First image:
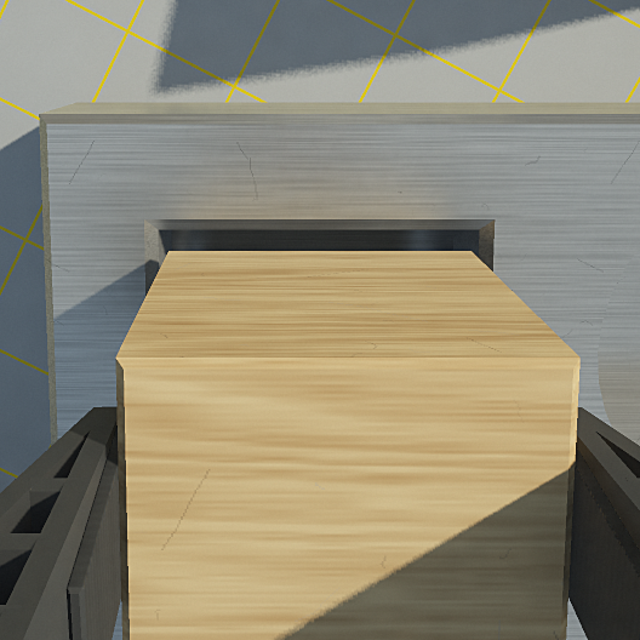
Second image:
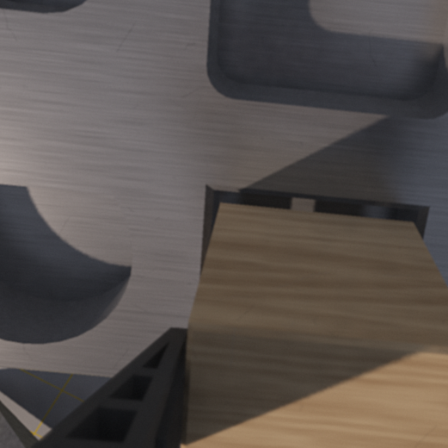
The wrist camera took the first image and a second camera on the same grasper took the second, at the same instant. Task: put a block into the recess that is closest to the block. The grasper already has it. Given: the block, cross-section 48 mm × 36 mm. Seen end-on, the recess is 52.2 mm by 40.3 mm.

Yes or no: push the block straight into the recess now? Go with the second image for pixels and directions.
Yes. It's lined up and straight, so slide it straight in.
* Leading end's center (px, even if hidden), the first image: (318, 358)
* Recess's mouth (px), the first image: (318, 352)
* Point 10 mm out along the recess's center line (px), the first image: (321, 372)
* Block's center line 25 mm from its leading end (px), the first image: (328, 414)
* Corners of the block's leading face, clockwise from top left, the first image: (175, 255), (463, 255), (457, 458), (178, 458)
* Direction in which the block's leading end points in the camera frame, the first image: [0.00, -0.15, 0.99]
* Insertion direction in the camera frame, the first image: [0.00, -0.16, 0.99]
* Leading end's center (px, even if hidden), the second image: (308, 275)
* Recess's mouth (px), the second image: (307, 274)
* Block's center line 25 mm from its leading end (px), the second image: (312, 327)
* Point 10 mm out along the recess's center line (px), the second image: (309, 293)
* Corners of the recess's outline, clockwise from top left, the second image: (213, 192), (420, 213), (393, 349), (203, 331)
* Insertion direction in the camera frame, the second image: [0.01, -0.36, 0.93]
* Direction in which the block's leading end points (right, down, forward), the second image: [0.01, -0.37, 0.93]
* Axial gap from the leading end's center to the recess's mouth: 1.6 mm
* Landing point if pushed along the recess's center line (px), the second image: (307, 273)
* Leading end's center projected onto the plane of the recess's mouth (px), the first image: (318, 355)
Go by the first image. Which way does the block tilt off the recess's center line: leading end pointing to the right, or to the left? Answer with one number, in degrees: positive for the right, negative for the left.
0
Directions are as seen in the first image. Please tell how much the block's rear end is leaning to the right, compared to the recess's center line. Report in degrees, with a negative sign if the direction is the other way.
0
